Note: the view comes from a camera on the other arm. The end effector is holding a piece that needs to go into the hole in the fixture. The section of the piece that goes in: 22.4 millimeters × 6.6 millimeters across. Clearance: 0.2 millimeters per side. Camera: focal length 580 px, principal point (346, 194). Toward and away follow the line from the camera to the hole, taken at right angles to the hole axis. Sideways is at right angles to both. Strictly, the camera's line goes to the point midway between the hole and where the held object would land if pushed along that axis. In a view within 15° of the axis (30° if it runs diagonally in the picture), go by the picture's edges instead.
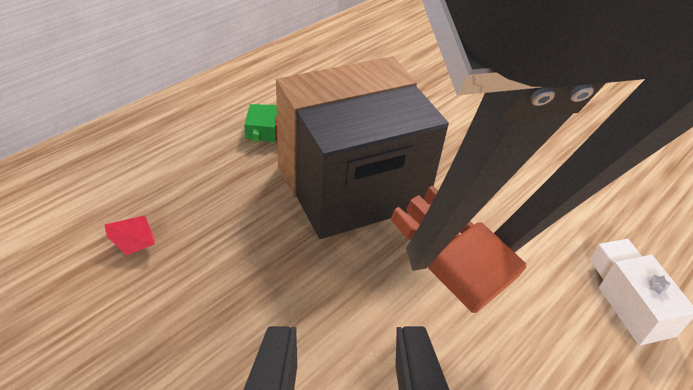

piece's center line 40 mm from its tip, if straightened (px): (471, 285)
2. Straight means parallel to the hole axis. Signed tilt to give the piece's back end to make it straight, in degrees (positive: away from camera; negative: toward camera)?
-17°
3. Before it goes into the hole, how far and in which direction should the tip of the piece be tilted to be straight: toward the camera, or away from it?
17° away from the camera
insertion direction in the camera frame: [-0.41, -0.66, 0.62]
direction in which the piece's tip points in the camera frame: [-0.64, -0.66, 0.38]
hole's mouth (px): (380, 167)
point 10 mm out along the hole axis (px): (391, 183)
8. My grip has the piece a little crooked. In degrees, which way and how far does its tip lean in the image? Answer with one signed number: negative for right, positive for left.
10°
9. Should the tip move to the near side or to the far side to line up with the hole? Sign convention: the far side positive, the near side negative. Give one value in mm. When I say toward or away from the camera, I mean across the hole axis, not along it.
5.7
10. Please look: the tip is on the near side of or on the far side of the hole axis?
near side
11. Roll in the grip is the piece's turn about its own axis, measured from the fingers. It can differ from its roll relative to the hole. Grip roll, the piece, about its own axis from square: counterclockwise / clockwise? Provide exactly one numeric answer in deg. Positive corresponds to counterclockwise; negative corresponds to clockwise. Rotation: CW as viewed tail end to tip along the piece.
-3
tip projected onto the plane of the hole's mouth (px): (379, 156)
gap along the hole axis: 26.9 mm
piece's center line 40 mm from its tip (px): (492, 280)
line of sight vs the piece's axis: 73°
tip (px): (411, 202)
